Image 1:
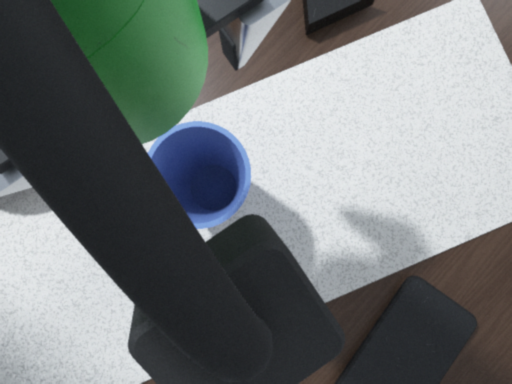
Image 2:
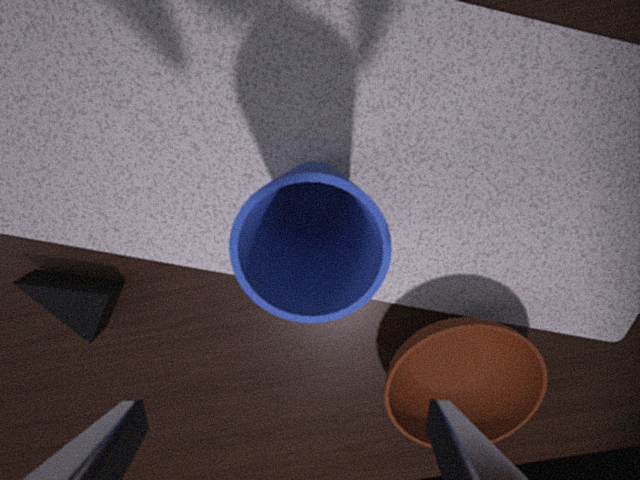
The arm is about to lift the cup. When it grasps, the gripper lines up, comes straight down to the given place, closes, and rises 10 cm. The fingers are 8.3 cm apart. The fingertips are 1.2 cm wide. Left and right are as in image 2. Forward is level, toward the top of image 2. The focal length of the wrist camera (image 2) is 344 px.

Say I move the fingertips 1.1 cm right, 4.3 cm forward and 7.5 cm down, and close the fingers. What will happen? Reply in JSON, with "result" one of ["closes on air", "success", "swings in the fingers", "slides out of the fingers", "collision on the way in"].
{"result": "success"}

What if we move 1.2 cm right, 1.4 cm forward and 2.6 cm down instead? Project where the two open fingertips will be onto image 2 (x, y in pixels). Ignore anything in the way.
(207, 323) and (442, 322)

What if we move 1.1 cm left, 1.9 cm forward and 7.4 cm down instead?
(189, 254) and (362, 254)

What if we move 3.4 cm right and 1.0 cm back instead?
(264, 436) and (536, 436)

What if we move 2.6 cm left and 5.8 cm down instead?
(151, 307) and (333, 307)
